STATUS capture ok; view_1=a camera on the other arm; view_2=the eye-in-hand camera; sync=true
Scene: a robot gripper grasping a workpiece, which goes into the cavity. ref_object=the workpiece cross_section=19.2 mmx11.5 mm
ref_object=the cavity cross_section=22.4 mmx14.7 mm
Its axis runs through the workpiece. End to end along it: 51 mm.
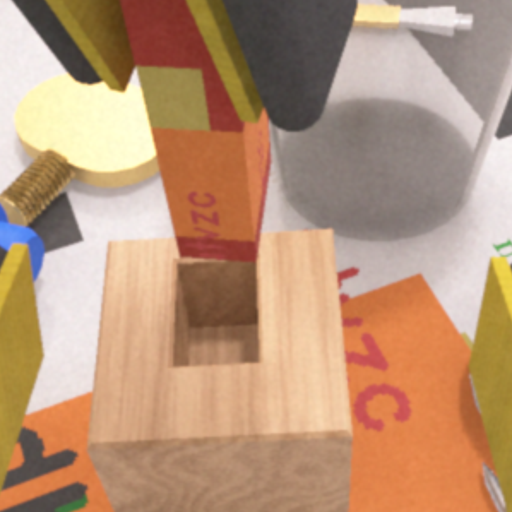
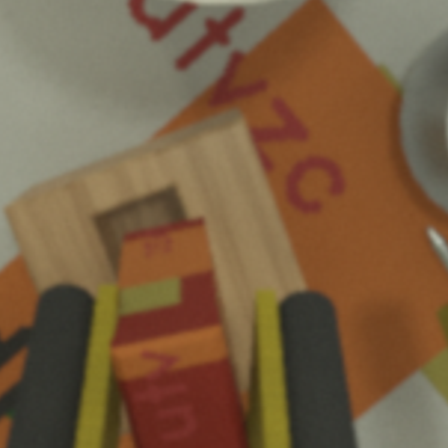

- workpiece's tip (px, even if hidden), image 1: [227, 211]
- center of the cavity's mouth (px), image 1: [215, 308]
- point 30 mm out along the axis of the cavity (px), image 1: [197, 191]
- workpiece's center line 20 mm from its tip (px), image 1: [215, 122]
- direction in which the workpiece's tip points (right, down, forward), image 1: [0.04, 0.54, 0.84]
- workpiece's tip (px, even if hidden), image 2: [178, 286]
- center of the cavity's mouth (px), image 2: [157, 264]
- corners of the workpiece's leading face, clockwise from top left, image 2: [131, 236], [198, 221], [224, 335], [159, 349]
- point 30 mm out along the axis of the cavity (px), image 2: [150, 302]
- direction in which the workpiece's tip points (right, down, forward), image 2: [-0.04, -0.30, 0.95]
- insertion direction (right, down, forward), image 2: [0.00, -0.22, 0.97]
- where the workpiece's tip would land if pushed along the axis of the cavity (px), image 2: [181, 256]
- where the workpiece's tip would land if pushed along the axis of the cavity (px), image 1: [239, 308]

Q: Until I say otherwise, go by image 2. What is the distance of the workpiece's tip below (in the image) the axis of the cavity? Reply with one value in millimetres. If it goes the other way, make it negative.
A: -1.3

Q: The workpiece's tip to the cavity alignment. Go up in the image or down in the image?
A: down

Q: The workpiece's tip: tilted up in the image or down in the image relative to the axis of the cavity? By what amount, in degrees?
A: 5° up

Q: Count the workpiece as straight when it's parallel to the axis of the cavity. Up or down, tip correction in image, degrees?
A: Down 5°

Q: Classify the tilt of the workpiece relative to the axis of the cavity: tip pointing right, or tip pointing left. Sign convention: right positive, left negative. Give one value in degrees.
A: -2

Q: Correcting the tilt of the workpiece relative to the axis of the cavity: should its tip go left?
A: no

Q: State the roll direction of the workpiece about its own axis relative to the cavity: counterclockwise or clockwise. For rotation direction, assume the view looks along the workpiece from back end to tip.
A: clockwise

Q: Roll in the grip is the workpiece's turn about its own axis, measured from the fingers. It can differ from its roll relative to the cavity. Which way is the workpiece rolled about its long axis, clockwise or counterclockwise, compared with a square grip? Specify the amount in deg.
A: 14° counterclockwise

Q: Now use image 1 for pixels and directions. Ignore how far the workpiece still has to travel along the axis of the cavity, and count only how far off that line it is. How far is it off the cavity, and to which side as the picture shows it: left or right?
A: 4.1 mm to the right

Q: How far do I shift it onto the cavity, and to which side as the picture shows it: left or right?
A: 4.1 mm to the left
